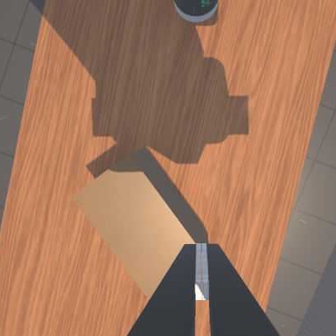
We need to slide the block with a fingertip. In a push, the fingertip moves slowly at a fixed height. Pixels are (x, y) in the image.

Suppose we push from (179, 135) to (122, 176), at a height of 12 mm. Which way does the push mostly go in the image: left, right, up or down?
left

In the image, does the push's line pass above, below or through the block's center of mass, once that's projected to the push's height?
Above it

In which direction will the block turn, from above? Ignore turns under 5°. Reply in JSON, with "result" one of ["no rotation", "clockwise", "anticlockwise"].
{"result": "anticlockwise"}
